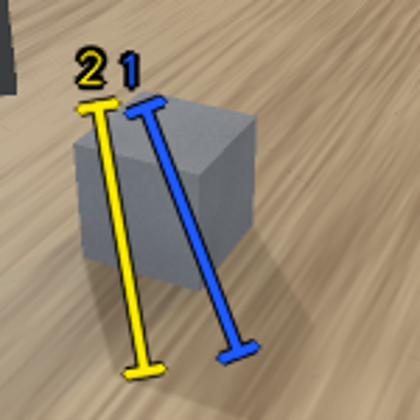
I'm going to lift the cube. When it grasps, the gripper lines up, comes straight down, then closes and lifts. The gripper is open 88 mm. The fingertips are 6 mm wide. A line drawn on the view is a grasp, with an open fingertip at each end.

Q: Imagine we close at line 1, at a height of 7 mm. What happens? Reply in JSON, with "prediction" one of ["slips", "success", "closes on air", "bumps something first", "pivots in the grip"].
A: {"prediction": "success"}
